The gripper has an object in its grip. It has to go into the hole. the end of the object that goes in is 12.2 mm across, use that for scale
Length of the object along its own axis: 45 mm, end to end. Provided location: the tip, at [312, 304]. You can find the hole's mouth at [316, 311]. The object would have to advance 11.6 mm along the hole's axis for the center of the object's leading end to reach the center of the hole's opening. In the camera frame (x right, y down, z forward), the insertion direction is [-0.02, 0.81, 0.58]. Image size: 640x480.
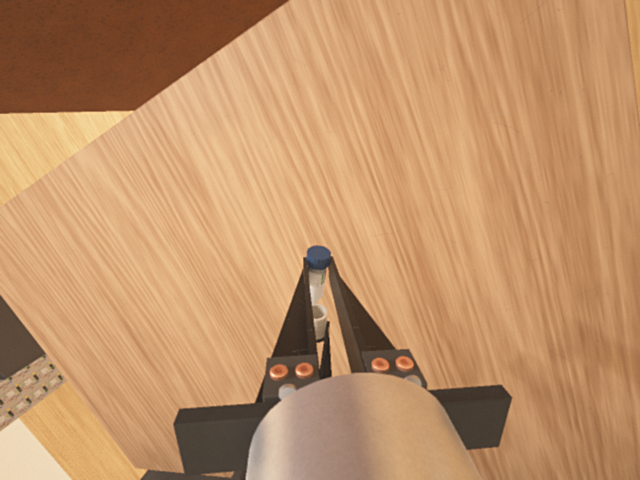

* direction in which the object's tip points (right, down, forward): [-0.10, 0.82, 0.57]
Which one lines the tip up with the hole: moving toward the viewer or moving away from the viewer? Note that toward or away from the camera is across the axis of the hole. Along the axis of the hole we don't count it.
away
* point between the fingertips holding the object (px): [317, 265]
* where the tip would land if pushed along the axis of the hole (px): [312, 315]
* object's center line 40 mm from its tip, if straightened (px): [313, 259]
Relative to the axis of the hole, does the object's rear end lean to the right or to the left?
right
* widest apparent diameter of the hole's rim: 18 px
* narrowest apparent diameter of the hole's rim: 14 px
